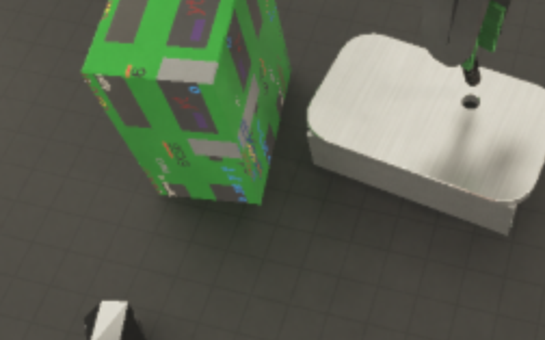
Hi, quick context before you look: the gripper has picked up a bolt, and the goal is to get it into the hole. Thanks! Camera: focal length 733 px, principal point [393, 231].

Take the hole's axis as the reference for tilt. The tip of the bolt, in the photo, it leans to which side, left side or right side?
right
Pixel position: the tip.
[473, 79]
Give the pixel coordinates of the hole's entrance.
[470, 101]
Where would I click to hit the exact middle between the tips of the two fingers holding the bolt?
[459, 47]
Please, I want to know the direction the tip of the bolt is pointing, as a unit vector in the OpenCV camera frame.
[0.20, 0.18, 0.96]
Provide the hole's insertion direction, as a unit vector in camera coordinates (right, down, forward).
[0.03, 0.44, 0.90]
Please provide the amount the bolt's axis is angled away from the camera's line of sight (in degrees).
23°
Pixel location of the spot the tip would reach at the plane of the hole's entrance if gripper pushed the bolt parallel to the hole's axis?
[471, 98]
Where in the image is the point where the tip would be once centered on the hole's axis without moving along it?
[472, 82]
